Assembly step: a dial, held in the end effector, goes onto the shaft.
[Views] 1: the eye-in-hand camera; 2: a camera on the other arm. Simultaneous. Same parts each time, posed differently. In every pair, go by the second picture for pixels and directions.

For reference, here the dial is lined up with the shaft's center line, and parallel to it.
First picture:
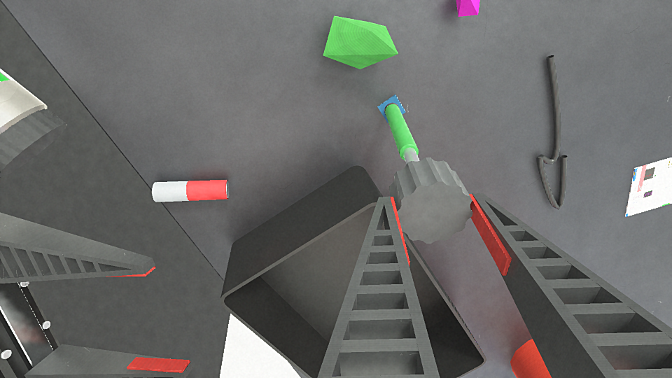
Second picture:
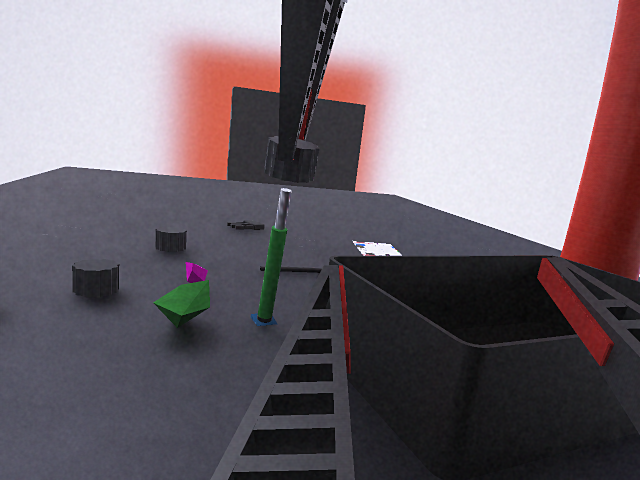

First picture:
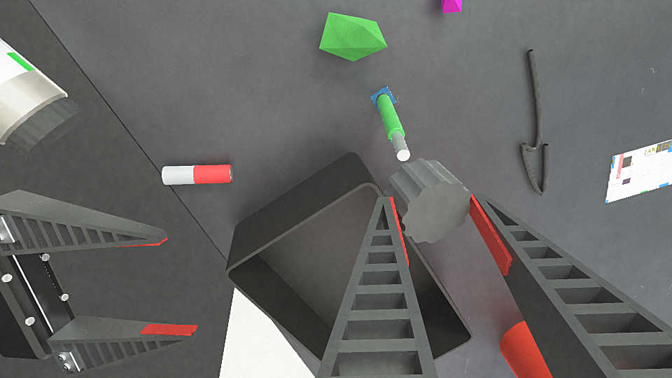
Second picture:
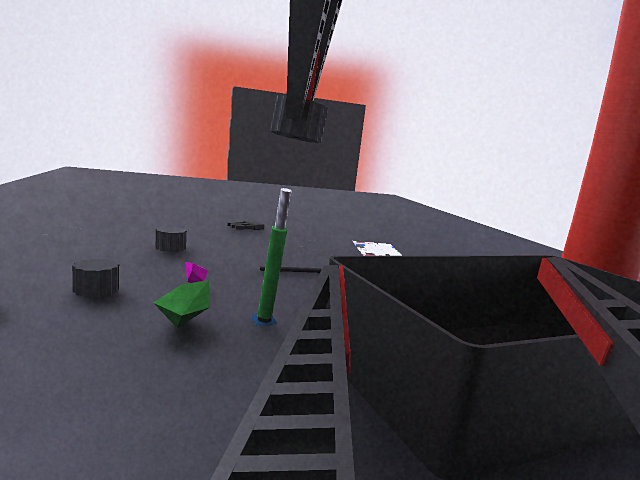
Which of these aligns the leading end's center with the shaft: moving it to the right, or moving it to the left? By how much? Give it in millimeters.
0 mm
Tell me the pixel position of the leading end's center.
[295, 137]
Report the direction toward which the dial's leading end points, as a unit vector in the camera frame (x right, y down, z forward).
[-0.21, 0.97, 0.13]

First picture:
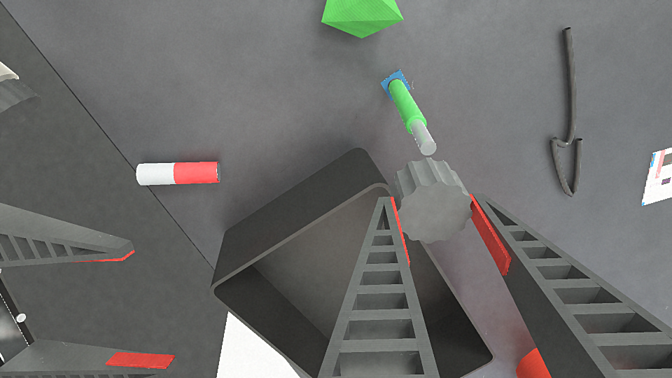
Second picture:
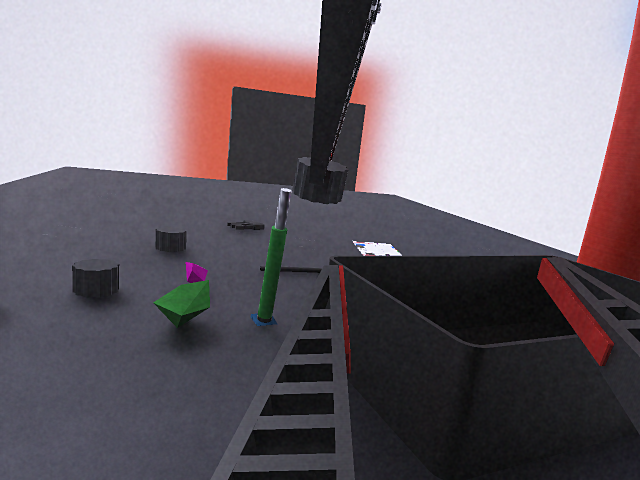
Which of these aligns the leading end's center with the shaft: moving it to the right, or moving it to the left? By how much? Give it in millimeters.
20 mm left
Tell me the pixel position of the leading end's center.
[316, 195]
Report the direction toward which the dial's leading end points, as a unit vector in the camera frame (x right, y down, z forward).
[-0.19, 0.91, 0.38]

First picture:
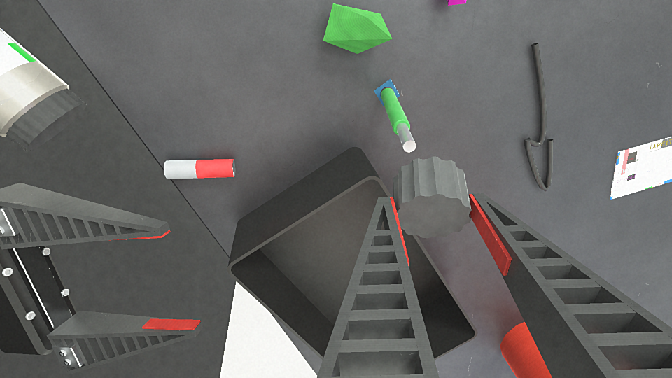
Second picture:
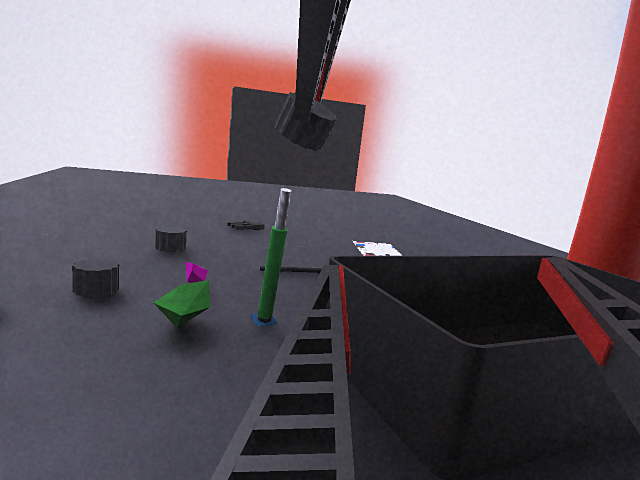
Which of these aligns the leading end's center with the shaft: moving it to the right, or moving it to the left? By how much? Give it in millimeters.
2 mm left
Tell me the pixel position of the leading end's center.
[298, 136]
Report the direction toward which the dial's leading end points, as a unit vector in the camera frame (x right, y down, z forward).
[-0.45, 0.75, 0.48]
